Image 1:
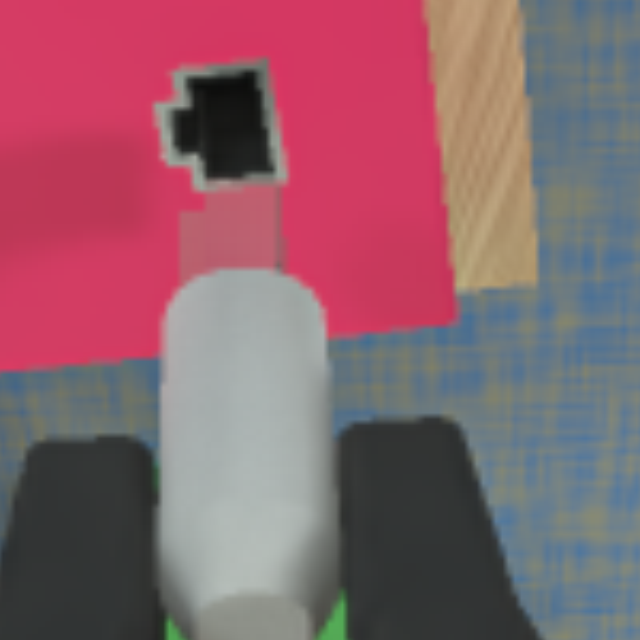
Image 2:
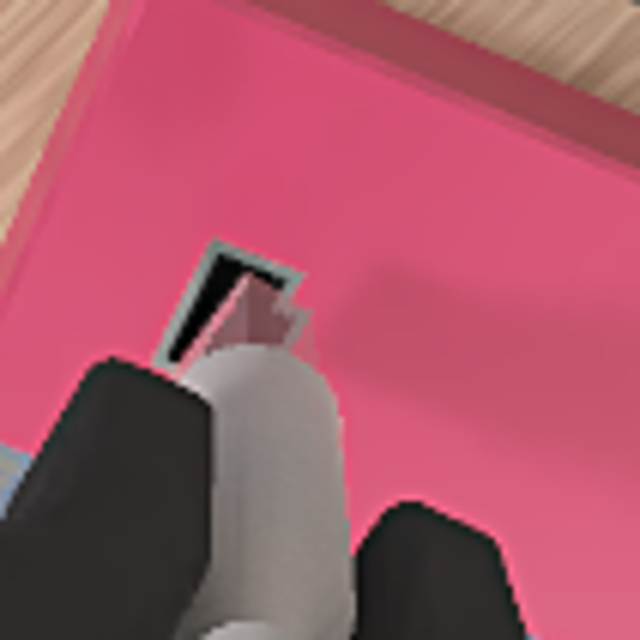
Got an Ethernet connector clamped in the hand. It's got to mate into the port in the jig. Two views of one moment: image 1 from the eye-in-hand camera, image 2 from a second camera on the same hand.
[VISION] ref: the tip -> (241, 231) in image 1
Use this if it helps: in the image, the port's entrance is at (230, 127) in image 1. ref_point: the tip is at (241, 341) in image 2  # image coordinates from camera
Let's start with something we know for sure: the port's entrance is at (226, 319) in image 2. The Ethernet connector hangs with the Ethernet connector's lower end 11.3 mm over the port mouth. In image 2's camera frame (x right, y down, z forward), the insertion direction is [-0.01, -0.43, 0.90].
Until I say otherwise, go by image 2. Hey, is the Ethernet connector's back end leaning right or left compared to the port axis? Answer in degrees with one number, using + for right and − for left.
-1
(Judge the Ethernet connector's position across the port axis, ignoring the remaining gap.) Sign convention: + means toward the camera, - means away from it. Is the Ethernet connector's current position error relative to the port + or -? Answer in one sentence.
The error is +.
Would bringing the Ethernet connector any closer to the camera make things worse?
Yes
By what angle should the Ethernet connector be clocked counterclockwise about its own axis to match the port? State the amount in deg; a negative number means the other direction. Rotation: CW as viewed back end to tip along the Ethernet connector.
10
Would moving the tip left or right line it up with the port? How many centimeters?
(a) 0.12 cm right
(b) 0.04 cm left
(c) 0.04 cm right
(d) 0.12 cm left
d
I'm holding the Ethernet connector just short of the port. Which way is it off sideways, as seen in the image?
Right.
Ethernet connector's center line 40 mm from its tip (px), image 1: (249, 558)
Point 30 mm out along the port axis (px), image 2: (234, 498)
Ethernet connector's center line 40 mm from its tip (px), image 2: (242, 613)
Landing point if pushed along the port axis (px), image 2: (237, 281)
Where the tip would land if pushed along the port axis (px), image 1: (243, 160)
